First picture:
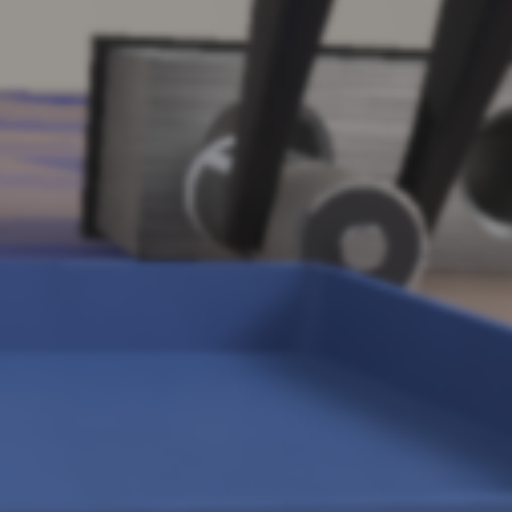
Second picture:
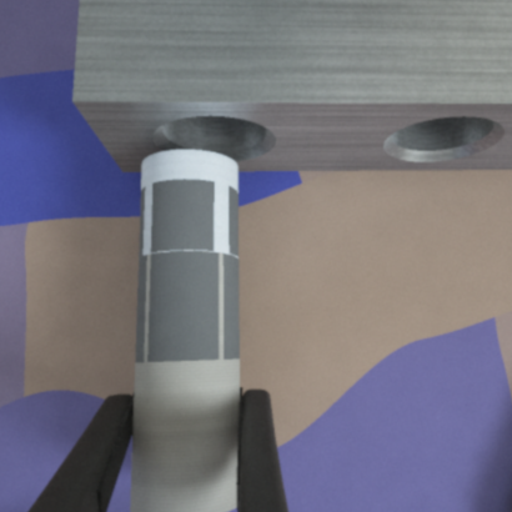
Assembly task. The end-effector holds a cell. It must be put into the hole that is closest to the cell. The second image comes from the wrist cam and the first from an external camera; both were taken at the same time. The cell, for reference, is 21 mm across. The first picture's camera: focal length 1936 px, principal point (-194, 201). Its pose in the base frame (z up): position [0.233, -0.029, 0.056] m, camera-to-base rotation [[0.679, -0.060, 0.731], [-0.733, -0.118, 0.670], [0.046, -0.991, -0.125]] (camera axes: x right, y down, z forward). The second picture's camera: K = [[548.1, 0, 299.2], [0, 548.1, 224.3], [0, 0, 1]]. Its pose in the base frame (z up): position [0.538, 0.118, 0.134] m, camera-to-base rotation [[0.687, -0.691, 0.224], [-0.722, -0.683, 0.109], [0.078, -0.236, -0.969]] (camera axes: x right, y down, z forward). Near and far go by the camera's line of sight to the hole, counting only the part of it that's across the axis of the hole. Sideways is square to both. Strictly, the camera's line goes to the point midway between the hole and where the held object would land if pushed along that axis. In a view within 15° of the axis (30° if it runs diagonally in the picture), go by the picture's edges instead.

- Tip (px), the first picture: (238, 192)
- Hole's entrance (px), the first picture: (266, 160)
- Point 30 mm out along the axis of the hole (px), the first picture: (314, 179)
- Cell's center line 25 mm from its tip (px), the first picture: (276, 209)
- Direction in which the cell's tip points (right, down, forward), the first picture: [-0.05, -0.13, 0.99]
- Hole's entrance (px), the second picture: (215, 141)
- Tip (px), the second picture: (190, 165)
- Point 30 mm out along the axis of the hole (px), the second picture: (215, 280)
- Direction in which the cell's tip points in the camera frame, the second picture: [-0.03, -0.97, 0.23]
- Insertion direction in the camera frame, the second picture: [-0.03, -0.97, 0.23]
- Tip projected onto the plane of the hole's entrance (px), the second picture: (190, 151)
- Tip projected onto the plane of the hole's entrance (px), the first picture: (234, 189)

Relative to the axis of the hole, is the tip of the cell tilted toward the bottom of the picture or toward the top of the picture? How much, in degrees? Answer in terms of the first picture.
0°

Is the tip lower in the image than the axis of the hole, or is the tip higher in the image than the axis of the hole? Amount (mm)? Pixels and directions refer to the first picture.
7.5 mm lower

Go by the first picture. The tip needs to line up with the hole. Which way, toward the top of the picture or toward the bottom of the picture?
Up

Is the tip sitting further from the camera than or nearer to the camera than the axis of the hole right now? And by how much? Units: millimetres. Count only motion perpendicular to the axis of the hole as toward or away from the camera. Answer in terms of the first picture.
3.6 mm nearer

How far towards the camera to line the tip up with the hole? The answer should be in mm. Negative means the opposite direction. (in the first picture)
-3.6

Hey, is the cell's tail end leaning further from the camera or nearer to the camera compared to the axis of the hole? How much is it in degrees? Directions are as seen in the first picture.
0°
